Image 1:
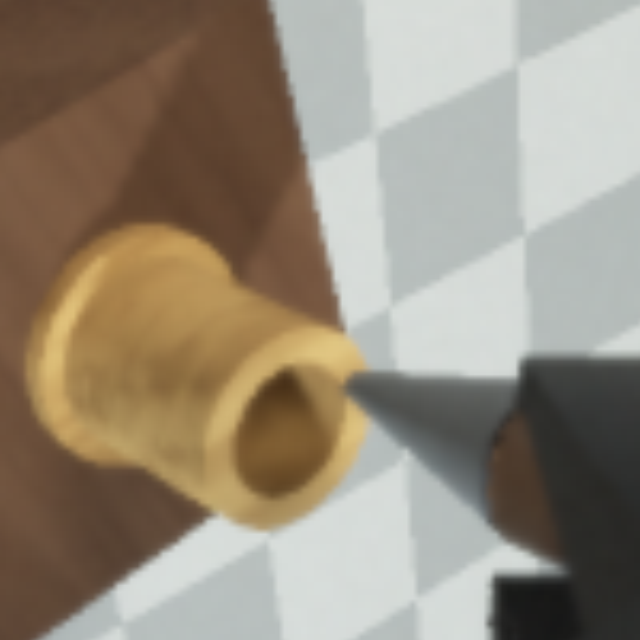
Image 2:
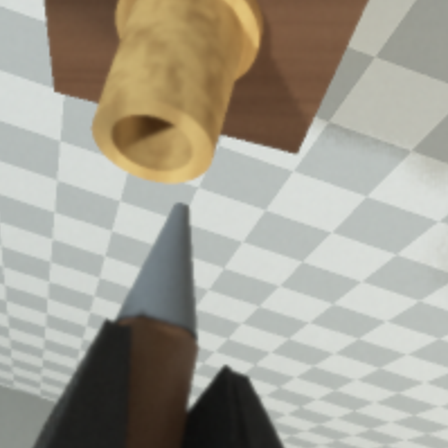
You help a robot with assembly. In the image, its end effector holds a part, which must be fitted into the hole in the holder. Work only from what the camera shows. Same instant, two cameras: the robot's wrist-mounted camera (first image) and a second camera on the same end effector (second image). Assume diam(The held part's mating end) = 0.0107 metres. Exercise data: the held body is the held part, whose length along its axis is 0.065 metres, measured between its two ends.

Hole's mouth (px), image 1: [290, 430]
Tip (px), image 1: [354, 384]
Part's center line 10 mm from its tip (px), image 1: [453, 425]
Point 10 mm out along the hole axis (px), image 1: [379, 479]
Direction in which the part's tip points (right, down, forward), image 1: [-0.55, -0.33, 0.77]
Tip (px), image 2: [181, 207]
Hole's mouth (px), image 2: [151, 144]
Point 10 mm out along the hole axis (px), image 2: [131, 208]
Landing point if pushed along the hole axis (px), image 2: [193, 164]
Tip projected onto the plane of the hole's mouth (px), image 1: [293, 354]

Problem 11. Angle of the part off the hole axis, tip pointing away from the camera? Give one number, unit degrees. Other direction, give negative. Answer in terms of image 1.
2

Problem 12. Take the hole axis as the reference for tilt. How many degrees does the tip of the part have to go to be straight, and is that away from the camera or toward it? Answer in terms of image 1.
2°, toward the camera

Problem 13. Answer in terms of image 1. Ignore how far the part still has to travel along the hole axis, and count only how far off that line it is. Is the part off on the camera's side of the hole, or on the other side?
the camera's side
